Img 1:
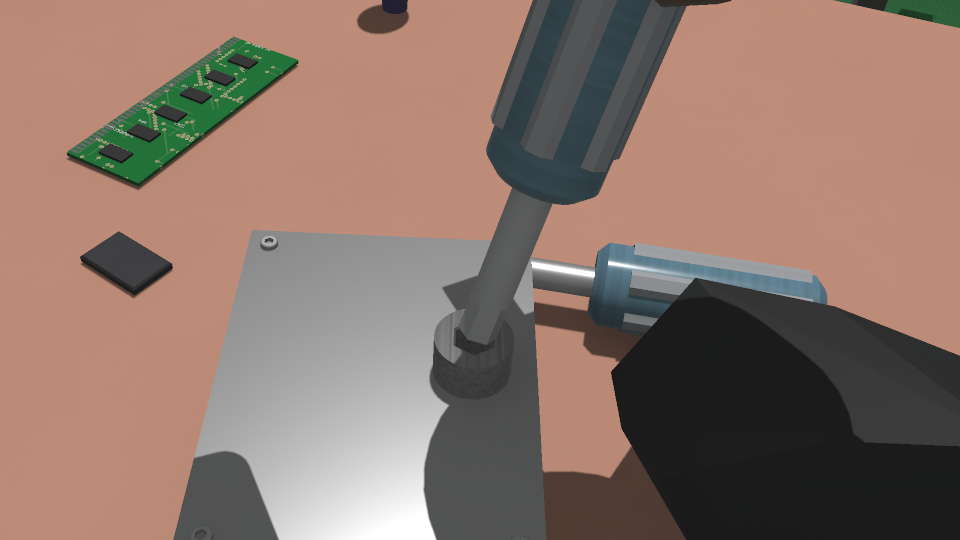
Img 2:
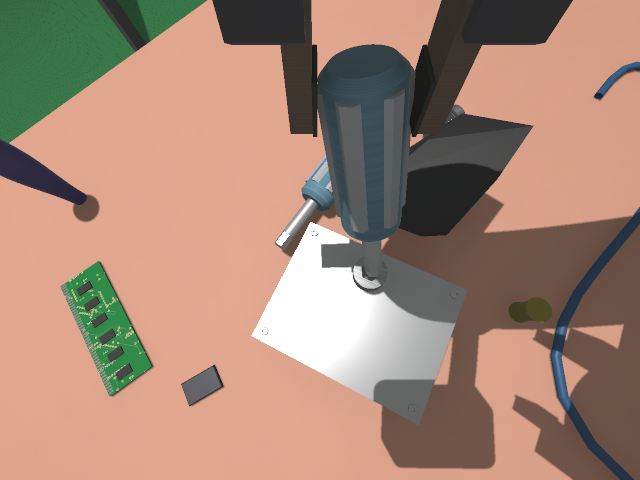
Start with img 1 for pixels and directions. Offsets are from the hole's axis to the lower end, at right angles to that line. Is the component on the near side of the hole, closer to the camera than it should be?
Yes

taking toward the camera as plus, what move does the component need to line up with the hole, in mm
-1 mm

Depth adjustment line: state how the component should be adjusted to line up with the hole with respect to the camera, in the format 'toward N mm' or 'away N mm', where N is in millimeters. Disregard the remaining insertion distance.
away 1 mm

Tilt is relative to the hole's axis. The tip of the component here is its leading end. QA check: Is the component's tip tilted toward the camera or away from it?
The tip is tilted 15° toward the camera.

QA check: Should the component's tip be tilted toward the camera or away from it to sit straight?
The tip should be tilted 15° away from the camera.

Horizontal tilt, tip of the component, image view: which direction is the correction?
Right

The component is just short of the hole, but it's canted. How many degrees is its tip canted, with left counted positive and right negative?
+15°

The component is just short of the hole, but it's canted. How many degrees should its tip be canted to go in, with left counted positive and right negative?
-15°
